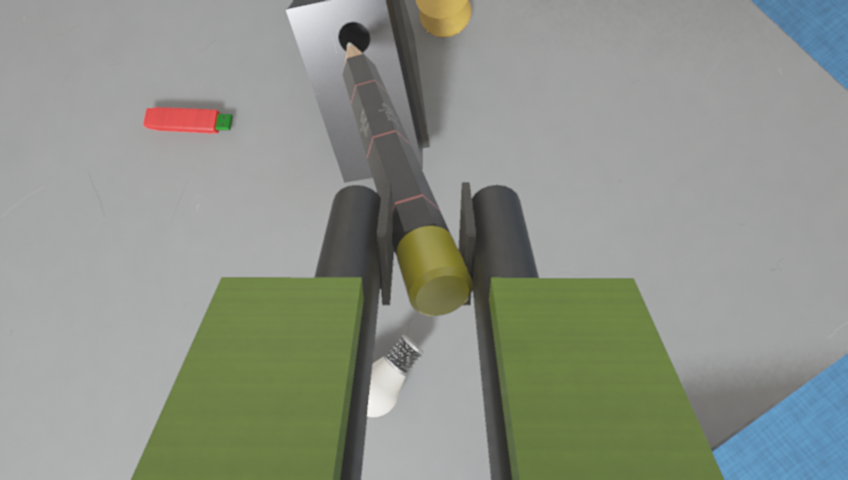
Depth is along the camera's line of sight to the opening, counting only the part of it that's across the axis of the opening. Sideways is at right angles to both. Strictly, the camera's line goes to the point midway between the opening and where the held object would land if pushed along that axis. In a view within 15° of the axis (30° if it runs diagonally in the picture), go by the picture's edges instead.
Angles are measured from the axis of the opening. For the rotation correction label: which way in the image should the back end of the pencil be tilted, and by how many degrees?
Left, 11°

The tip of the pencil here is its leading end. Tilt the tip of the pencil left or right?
Right

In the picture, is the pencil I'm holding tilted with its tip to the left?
Yes

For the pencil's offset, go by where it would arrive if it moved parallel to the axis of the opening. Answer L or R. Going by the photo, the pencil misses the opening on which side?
L

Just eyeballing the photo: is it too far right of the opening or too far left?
It's too far left.

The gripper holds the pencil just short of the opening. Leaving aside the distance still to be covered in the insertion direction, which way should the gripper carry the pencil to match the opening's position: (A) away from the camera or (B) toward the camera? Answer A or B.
B

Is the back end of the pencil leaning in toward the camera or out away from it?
toward

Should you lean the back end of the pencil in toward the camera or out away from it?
away
